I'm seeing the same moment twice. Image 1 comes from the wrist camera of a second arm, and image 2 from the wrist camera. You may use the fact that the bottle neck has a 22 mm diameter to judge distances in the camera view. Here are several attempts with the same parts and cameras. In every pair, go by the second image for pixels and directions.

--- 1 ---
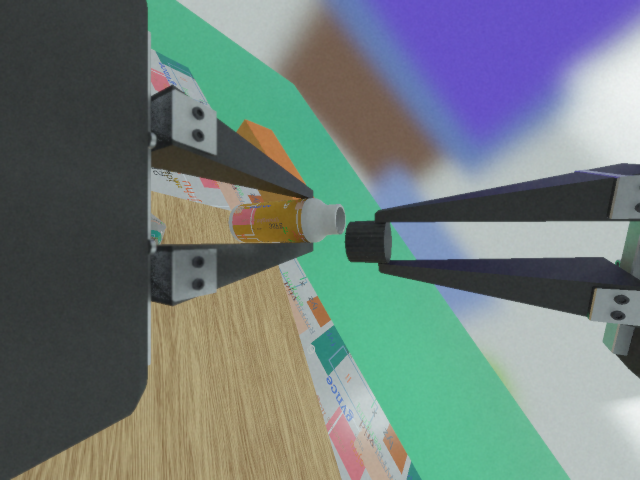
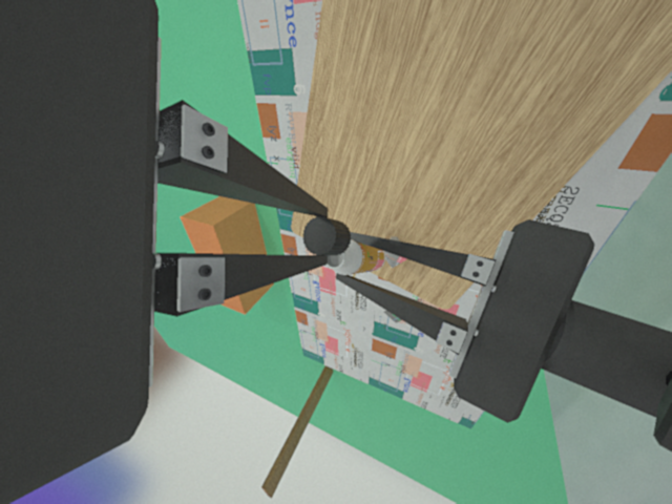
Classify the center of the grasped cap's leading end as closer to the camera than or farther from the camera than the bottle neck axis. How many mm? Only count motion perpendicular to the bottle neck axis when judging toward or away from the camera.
5 mm closer

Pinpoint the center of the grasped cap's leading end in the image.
[335, 238]

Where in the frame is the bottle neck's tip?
[333, 256]

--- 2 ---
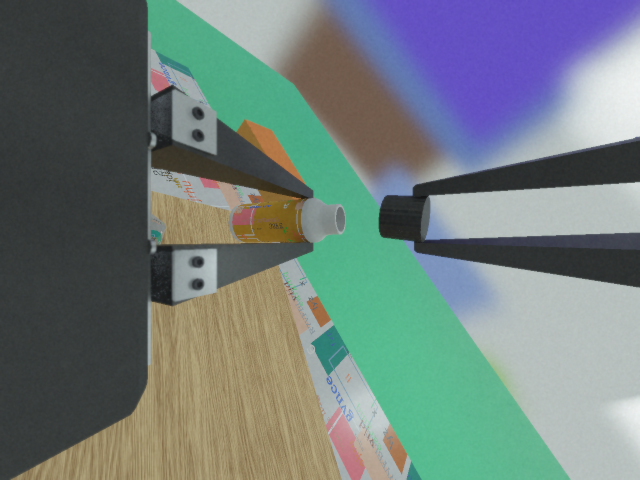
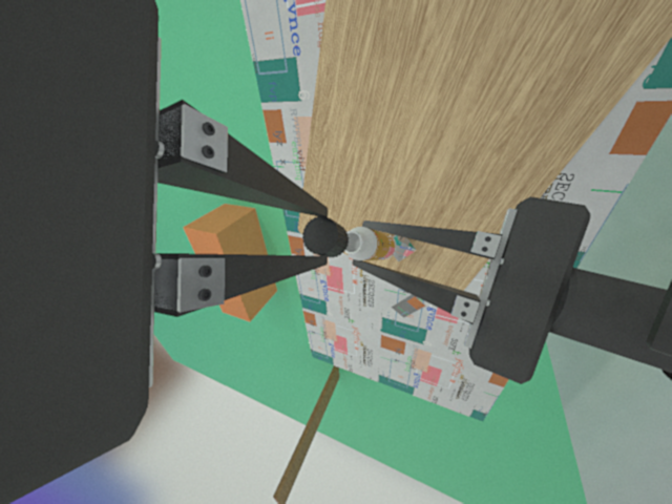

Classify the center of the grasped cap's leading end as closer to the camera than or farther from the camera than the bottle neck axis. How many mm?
3 mm farther

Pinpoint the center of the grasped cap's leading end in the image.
[332, 240]

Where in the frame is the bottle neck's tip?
[351, 242]
